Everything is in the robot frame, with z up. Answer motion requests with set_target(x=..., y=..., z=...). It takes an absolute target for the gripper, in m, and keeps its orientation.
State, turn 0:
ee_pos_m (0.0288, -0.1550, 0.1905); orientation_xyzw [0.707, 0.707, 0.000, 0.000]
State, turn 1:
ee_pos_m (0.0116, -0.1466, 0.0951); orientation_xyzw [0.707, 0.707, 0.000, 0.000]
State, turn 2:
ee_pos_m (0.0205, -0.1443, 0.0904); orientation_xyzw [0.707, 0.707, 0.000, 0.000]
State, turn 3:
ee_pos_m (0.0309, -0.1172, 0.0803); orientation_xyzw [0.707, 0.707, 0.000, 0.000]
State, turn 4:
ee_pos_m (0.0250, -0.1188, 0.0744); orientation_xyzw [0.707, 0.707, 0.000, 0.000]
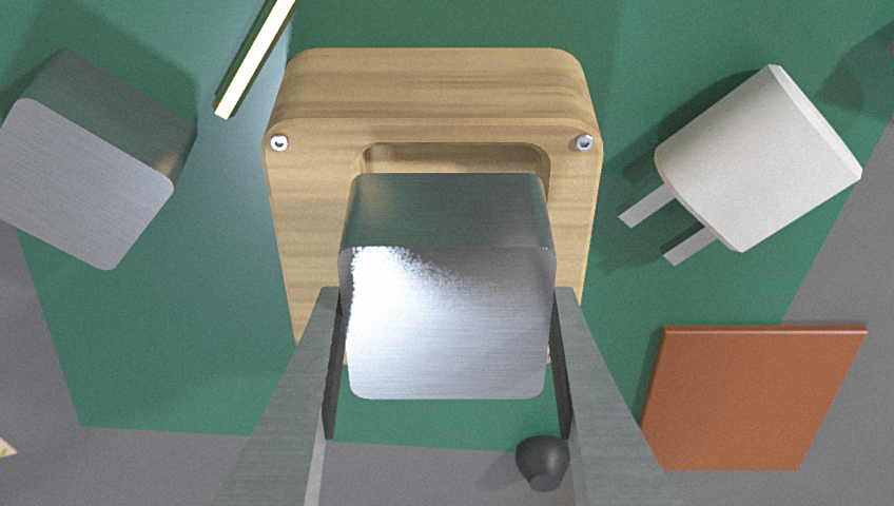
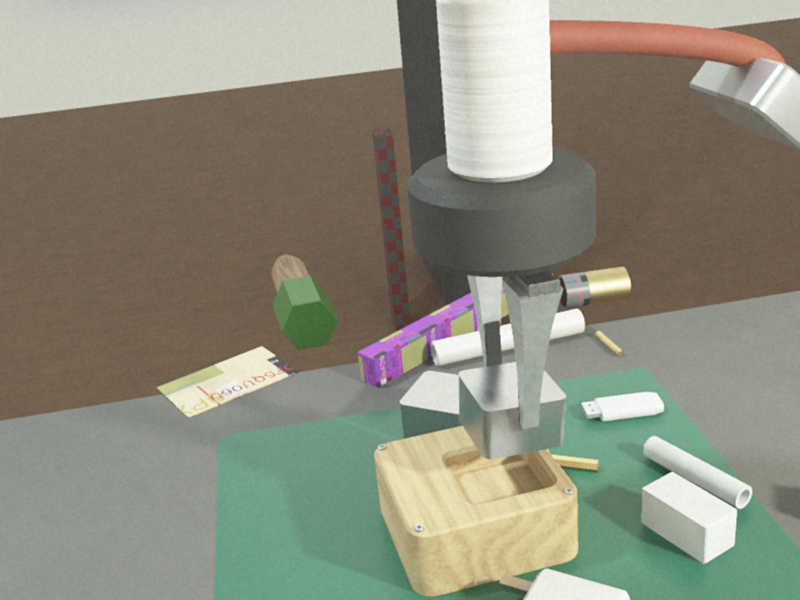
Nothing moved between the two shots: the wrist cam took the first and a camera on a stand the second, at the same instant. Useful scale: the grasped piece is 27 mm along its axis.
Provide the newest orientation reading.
[0.707, 0.707, 0.000, 0.000]
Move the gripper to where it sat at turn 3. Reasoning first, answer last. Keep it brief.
Now at (0.0250, -0.1188, 0.0744)
Move by (0.0059, 0.0016, 0.0059)
x: 0.0250 + 0.0059 = 0.0309
y: -0.1188 + 0.0016 = -0.1172
z: 0.0744 + 0.0059 = 0.0803
Answer: set_target(x=0.0309, y=-0.1172, z=0.0803)
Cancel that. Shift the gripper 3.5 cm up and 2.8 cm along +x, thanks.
set_target(x=0.0530, y=-0.1188, z=0.1094)
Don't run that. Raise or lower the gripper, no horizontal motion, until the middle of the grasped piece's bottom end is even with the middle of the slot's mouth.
set_target(x=0.0250, y=-0.1188, z=0.0541)
